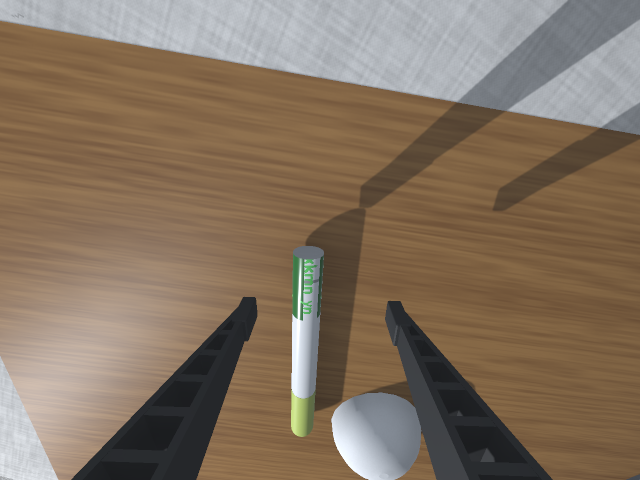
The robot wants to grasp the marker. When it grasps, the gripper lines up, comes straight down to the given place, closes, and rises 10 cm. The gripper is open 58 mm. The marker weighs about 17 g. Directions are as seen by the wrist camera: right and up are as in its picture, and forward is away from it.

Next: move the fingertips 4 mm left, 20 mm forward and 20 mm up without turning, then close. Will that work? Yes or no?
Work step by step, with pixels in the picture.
Open fingertips: (259, 258) and (368, 261)
Their height above the table: 6 mm
Way in: clear.
The fingers overlap it by 11 mm from their tips.
Width at the pads: 16 mm
Once gripped, the pads press on it head-on.
Weight: about 17 g
Center of mass: (304, 353), 65 mm horizontally from the middle of where it's gripped
The pads can hold that.
Answer: Yes

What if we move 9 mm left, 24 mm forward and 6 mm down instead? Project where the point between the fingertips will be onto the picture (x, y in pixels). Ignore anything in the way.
(305, 307)
